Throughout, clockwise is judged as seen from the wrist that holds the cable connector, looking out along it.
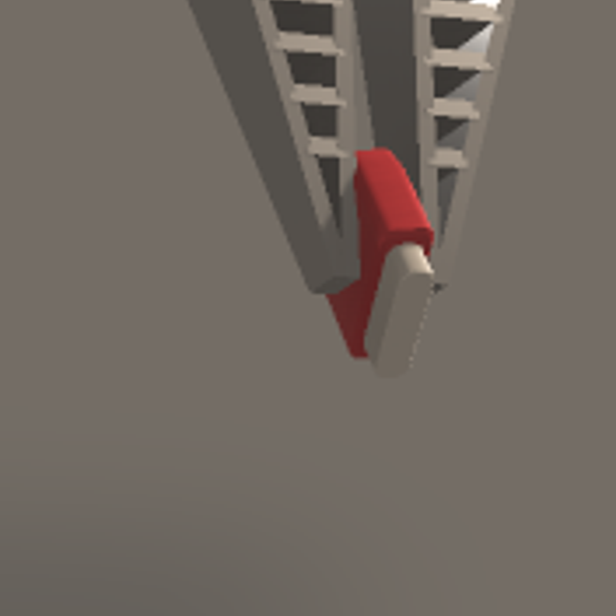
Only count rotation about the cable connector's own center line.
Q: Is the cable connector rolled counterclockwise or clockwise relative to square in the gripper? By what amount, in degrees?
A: 11° clockwise
